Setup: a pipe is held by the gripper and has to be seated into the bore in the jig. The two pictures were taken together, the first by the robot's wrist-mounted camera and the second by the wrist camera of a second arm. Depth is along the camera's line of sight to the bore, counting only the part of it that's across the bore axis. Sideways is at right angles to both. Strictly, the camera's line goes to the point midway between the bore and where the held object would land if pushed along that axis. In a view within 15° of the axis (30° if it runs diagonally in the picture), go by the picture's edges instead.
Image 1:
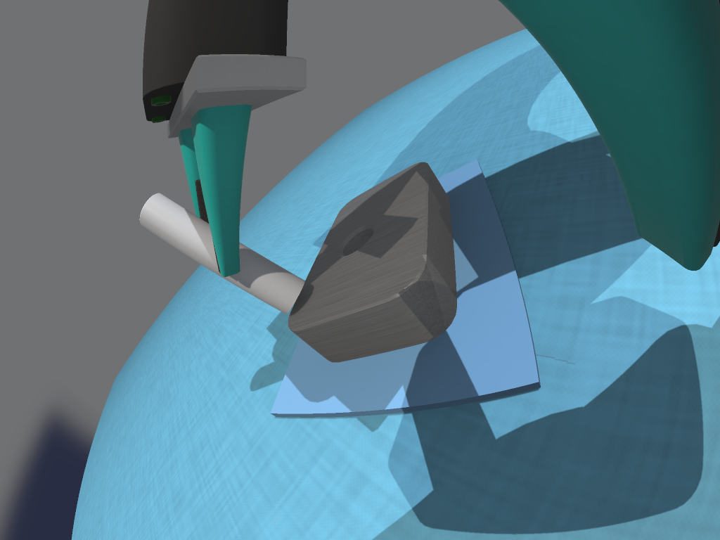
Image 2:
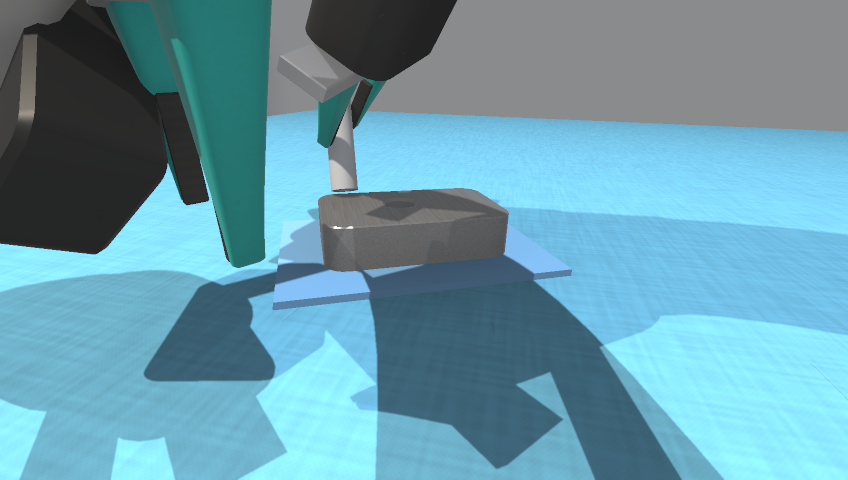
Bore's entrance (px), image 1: (356, 239)
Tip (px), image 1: (295, 297)
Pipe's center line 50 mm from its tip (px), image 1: (170, 222)
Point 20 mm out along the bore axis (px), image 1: (319, 196)
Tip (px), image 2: (344, 190)
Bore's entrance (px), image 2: (399, 202)
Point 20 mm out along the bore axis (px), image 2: (399, 159)
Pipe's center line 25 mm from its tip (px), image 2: (340, 138)
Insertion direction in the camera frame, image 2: [-0.02, 0.93, 0.37]
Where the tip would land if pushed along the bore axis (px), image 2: (344, 195)
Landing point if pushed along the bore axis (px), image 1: (300, 302)

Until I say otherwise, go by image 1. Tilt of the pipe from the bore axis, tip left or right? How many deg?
Right, 16 deg

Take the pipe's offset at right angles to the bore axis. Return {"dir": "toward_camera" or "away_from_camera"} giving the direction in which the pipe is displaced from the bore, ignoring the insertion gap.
{"dir": "toward_camera"}

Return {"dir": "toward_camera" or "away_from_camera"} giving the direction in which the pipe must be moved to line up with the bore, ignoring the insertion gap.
{"dir": "away_from_camera"}

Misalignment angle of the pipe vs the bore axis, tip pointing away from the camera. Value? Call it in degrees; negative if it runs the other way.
-14

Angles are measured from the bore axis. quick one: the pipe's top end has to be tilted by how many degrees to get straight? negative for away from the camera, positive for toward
+14°

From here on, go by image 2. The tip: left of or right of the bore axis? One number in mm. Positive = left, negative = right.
25.6

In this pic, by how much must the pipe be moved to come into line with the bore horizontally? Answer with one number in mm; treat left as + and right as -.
-25.6 mm
